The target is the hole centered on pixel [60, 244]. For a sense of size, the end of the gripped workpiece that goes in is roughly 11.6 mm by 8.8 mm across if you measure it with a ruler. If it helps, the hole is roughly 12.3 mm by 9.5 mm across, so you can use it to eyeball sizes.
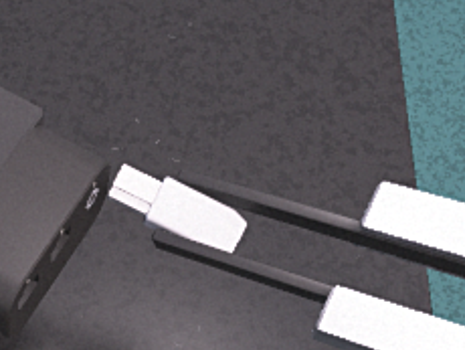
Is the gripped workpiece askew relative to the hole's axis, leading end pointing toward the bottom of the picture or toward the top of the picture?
Down
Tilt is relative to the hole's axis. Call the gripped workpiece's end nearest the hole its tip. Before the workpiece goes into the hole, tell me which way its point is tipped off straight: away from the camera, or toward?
Toward
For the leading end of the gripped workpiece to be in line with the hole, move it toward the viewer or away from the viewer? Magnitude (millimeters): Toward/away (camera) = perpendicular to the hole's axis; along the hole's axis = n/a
Hard to tell from this view: somewhere between 23 mm toward and 10 mm toward. A closer look or another angle would help.
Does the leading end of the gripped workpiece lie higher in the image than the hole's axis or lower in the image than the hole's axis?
Higher
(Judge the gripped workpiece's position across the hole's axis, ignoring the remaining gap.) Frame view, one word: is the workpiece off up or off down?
up
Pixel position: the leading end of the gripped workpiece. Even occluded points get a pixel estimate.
x=115, y=181
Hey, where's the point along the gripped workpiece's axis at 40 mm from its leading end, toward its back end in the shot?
x=217, y=232
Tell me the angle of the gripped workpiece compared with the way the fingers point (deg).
17°
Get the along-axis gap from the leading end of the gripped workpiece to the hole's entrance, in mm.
3 mm
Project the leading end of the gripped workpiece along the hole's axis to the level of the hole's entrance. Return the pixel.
x=106, y=177
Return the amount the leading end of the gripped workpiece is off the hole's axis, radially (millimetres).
31 mm
